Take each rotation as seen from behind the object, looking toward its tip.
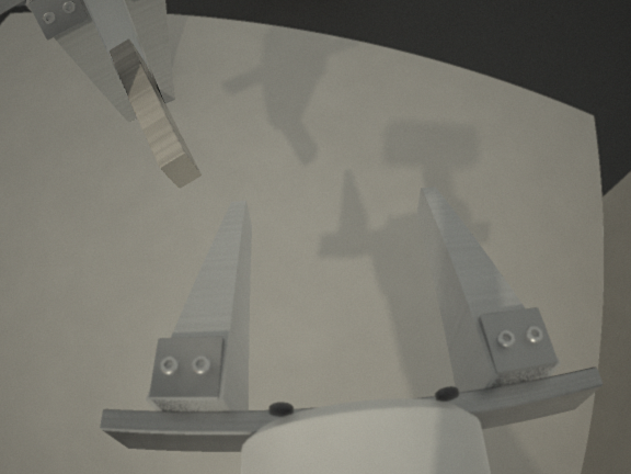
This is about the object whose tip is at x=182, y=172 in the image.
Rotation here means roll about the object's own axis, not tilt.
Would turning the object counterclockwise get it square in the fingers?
Yes
